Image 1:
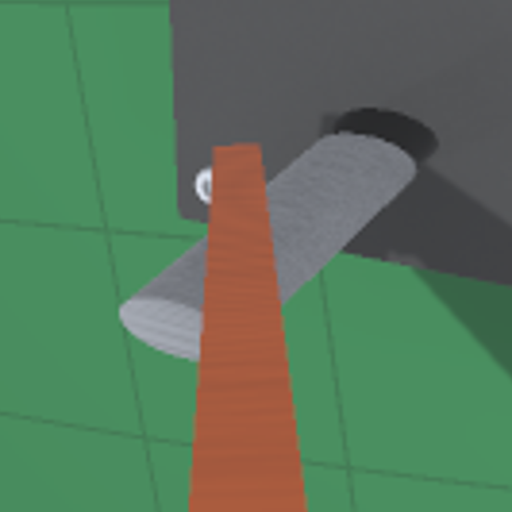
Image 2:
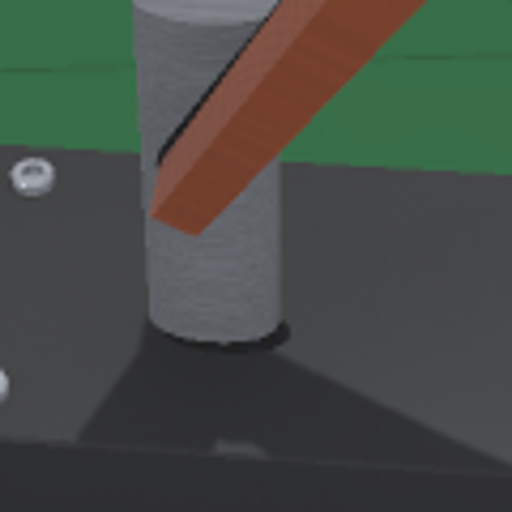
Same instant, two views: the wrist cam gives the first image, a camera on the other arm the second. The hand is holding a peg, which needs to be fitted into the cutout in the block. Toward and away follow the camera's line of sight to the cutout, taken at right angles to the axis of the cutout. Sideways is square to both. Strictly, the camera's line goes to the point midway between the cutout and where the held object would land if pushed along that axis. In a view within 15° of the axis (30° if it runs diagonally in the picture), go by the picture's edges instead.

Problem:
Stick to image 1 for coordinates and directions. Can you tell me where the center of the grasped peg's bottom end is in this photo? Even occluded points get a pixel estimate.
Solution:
(365, 159)

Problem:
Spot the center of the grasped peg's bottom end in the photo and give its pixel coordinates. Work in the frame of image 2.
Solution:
(213, 318)

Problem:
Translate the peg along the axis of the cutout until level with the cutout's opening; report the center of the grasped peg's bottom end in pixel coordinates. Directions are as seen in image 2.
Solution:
(214, 341)

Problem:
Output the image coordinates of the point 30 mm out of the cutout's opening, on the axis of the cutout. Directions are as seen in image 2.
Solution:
(223, 86)

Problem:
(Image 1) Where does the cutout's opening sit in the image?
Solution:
(385, 136)

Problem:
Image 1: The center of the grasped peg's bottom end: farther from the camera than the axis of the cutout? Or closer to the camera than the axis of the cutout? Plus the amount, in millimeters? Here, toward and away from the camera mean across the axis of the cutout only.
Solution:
2 mm farther

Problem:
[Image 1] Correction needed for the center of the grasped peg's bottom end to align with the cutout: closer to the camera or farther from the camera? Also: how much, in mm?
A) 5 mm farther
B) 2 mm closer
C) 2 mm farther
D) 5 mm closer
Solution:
B

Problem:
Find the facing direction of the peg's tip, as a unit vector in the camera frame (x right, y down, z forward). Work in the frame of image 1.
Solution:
[0.50, -0.26, 0.83]

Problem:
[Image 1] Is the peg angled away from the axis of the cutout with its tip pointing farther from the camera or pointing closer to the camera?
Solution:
Closer

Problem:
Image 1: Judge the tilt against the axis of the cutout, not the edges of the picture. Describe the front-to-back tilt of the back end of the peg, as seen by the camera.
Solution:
Leaning away from the camera

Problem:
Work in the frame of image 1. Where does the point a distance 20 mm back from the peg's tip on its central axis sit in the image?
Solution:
(275, 240)

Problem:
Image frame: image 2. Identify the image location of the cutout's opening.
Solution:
(225, 329)

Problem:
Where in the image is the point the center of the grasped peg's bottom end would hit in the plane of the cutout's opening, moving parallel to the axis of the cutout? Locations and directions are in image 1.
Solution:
(377, 149)

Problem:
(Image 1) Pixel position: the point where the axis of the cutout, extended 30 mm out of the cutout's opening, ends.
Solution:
(249, 248)

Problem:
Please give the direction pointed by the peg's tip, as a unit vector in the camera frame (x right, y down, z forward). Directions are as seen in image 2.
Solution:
[0.02, 0.69, 0.72]

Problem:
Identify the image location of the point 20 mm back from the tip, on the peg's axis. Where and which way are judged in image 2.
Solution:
(210, 165)

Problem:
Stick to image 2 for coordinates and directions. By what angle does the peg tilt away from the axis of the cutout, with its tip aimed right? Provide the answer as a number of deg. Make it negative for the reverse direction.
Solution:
0
